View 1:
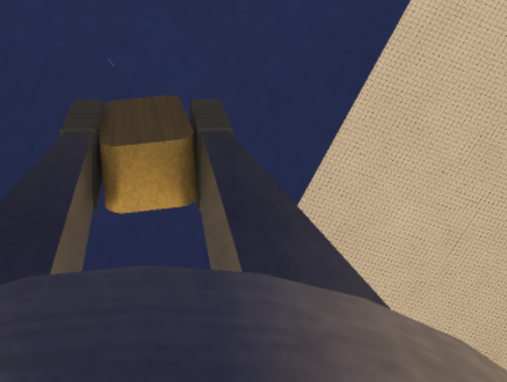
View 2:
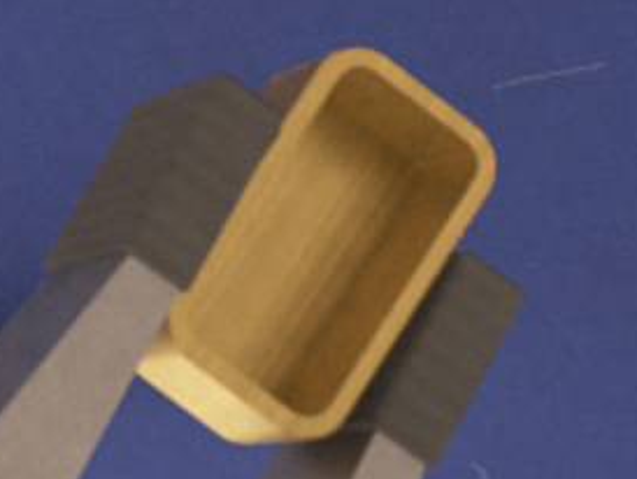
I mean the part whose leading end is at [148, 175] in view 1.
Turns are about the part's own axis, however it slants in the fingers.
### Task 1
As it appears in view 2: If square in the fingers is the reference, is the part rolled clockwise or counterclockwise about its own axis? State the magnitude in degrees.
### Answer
3 degrees clockwise
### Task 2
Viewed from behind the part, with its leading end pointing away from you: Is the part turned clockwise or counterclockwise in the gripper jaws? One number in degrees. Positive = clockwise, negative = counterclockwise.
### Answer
-3
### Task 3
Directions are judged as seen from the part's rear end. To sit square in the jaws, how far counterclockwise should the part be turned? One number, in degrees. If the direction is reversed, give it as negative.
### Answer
-3
